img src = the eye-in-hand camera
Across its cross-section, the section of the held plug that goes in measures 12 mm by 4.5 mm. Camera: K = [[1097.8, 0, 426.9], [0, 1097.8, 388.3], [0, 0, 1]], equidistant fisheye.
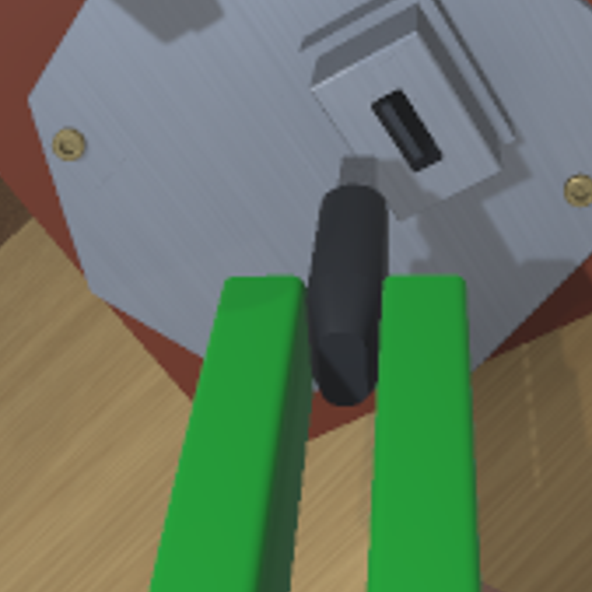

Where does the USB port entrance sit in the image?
(407, 131)
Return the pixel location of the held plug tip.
(360, 194)
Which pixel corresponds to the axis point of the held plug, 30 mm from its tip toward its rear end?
(347, 326)
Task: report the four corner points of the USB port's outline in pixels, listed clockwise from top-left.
(368, 104), (400, 87), (445, 158), (414, 174)
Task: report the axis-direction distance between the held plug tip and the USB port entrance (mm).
10.5 mm
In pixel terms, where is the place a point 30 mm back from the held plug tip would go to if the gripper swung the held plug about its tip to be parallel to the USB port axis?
(347, 320)
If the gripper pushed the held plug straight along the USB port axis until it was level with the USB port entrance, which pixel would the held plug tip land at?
(364, 160)
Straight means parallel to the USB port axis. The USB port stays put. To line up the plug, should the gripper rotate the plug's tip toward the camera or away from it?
Rotate the tip 1.6° away from the camera.
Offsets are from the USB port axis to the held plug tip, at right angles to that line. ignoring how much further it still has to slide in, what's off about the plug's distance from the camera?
it's too far
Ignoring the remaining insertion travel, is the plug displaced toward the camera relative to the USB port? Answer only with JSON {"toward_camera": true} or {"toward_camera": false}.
{"toward_camera": false}
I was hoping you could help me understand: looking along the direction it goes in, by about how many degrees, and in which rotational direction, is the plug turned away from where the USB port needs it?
29.7° clockwise
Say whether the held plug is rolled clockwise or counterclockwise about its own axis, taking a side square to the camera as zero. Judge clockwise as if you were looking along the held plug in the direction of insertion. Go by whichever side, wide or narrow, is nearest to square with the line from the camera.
Counterclockwise
